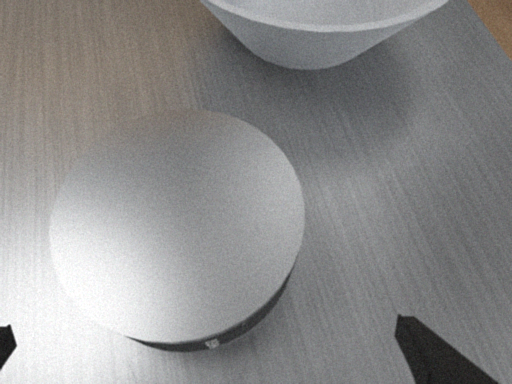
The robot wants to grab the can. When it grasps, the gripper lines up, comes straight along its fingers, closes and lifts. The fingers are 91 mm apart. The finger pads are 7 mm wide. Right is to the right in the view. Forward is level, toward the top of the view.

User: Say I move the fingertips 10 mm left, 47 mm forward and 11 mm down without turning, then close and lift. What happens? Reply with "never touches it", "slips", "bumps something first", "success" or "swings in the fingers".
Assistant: never touches it
